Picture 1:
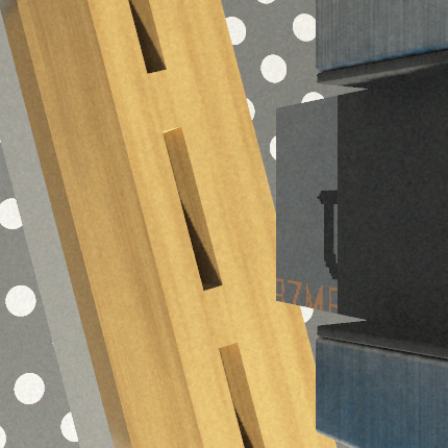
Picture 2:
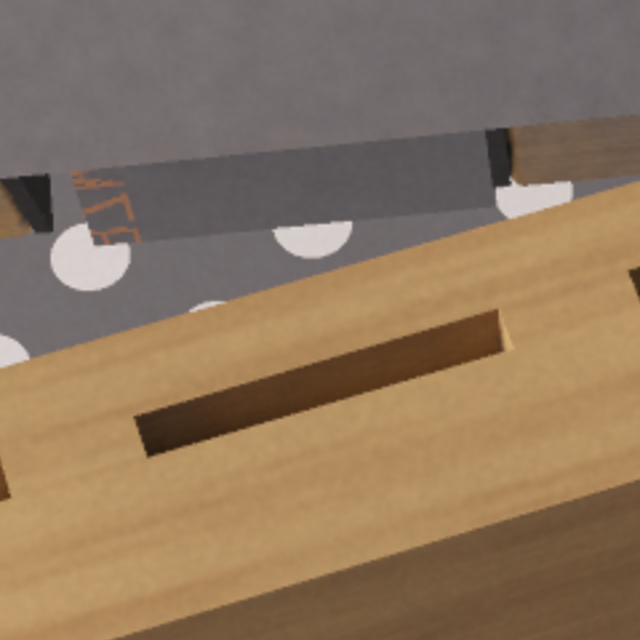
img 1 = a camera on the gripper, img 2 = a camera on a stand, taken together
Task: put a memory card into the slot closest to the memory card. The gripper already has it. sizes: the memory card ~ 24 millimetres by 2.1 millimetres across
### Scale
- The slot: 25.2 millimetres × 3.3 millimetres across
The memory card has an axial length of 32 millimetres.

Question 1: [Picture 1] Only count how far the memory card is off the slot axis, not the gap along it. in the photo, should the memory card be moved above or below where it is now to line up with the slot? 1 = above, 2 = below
1
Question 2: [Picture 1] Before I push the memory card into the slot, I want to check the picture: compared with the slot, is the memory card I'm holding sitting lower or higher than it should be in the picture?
lower
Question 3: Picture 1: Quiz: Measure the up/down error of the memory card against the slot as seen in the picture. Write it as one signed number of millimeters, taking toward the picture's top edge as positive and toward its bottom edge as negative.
-1 mm
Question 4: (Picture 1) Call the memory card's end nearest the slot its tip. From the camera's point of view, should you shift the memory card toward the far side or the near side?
The near side
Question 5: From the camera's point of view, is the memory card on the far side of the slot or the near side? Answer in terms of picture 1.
The far side
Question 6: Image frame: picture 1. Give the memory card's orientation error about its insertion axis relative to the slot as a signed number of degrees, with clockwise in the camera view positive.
14.2°
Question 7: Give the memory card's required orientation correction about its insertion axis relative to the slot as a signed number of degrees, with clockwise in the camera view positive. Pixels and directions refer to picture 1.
-14.2°
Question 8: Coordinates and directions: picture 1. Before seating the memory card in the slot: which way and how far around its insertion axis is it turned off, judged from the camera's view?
clockwise 14.2°
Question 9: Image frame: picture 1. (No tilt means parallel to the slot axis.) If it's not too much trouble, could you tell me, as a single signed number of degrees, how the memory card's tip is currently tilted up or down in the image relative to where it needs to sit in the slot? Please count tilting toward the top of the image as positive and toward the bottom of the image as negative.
+3.3°
